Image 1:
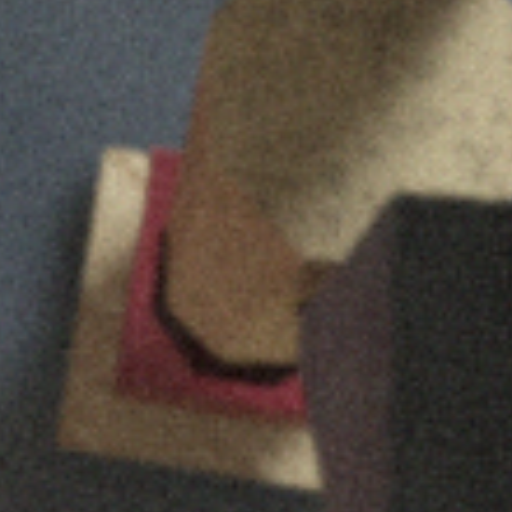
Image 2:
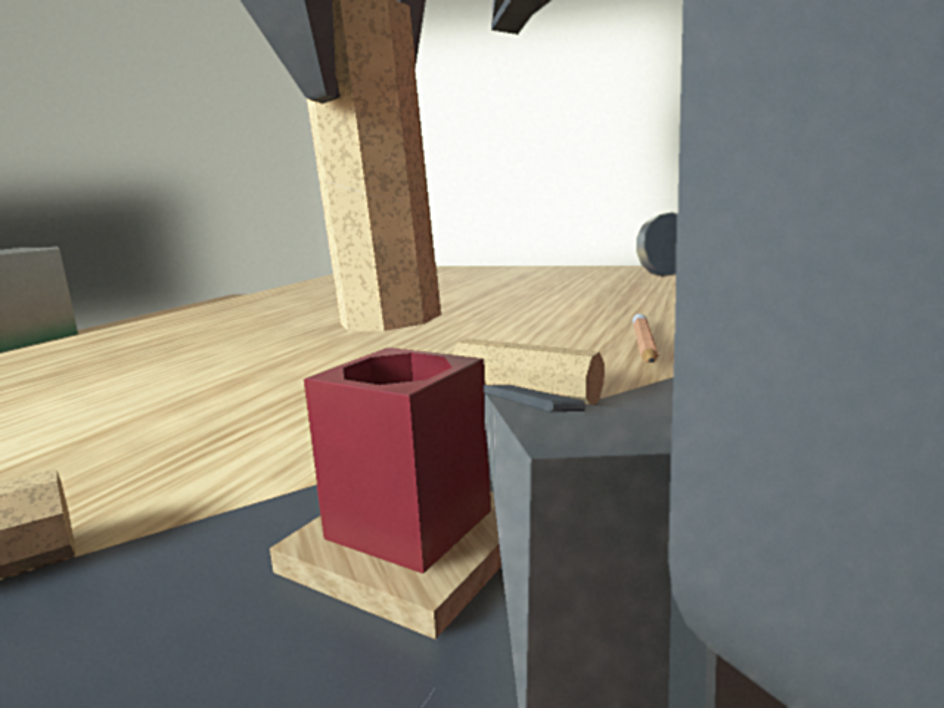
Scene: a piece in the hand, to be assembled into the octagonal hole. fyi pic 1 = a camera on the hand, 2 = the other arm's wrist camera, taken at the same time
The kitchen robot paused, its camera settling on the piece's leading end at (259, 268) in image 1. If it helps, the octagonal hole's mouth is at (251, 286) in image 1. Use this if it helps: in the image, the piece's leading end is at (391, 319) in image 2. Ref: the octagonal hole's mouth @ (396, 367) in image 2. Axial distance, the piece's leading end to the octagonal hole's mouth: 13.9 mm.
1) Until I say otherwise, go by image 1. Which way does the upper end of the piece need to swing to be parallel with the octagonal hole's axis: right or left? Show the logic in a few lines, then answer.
Tip at (259, 268)
50 mm back along its center line: (319, 179)
If it were straight, that would be at (301, 189)
The difference has a component of 17.7 px right
At about 10.06 px/mm, that's 17.7 / 10.06 = 1.8 mm
Its upper end leans asin(1.8 / 50) = 2° that way, so its tip points left
Answer: left

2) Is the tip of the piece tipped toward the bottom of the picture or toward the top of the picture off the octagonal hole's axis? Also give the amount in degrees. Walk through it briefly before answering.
Tip at (259, 268)
50 mm back along its center line: (319, 179)
If it were straight, that would be at (301, 189)
The difference has a component of 10.6 px toward the top of the picture
At about 10.12 px/mm, that's 10.6 / 10.12 = 1.0 mm
Its upper end leans asin(1.0 / 50) = 1° that way, so its tip points toward the bottom of the picture
Answer: 1 deg down
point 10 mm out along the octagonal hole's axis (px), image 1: (256, 276)
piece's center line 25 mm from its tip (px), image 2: (379, 227)
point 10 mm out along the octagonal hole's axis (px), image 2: (393, 333)
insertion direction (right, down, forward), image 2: [0.05, 0.96, 0.26]
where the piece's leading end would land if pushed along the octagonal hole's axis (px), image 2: (395, 368)
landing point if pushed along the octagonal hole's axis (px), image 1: (251, 282)

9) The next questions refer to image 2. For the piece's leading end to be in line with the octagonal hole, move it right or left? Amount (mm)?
0.3 mm right
